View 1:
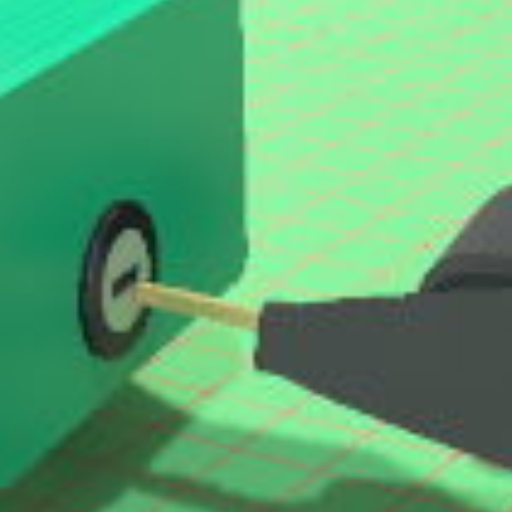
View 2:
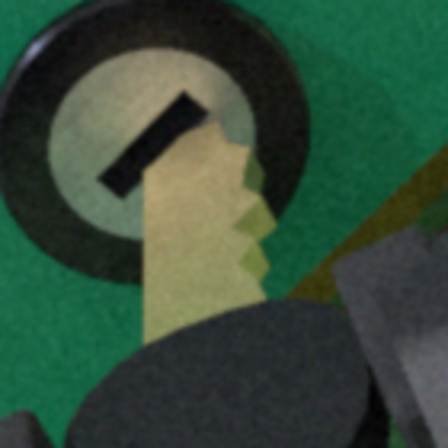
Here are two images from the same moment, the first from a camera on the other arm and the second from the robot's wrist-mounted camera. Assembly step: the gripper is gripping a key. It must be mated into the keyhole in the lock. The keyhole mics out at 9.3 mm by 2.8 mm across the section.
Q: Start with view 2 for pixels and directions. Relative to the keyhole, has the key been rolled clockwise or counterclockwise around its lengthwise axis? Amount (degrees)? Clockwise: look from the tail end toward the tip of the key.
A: Clockwise, 21°
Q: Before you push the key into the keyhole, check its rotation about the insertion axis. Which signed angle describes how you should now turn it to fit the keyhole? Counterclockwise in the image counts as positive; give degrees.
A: +21°
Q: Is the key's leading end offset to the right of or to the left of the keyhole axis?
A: Right
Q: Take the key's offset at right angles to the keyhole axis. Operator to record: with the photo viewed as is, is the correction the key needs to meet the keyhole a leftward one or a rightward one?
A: Leftward
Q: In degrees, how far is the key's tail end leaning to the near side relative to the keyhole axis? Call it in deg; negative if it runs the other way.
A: -5
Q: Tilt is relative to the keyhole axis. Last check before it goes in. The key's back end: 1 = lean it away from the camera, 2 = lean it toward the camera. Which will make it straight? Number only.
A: 2
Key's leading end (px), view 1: (137, 290)
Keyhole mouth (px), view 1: (125, 280)
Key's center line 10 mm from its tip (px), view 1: (194, 304)
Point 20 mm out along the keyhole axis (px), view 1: (253, 299)
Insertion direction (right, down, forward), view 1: [-0.89, -0.11, 0.44]
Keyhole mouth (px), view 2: (152, 145)
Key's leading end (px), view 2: (207, 140)
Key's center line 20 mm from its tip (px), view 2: (215, 304)
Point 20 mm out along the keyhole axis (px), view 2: (190, 275)
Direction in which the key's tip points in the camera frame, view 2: [0.04, -0.59, 0.80]
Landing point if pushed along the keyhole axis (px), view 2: (206, 138)
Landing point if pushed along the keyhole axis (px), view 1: (135, 289)
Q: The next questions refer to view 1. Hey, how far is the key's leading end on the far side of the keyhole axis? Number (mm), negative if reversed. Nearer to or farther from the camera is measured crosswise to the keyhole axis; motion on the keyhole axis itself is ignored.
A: 3.8
